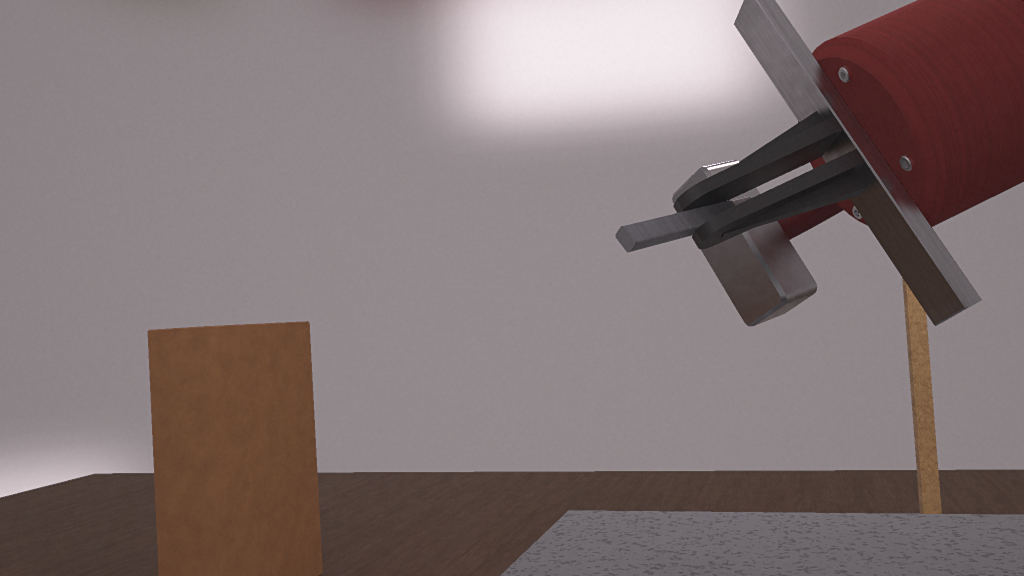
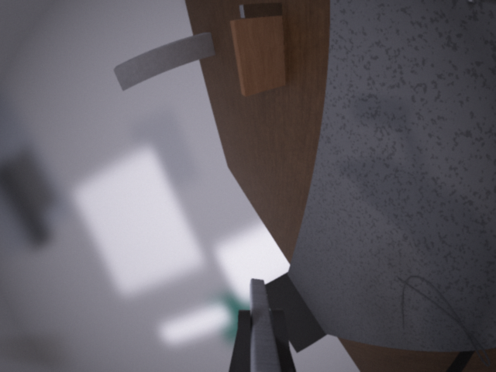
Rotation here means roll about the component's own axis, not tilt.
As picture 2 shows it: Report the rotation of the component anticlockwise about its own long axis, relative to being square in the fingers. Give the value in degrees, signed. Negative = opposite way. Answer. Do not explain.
-9
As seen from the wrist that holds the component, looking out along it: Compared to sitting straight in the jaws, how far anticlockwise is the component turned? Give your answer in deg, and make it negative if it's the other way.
-9
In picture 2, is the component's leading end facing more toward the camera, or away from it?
Away
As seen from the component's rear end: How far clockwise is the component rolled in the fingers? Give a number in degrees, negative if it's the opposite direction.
+9
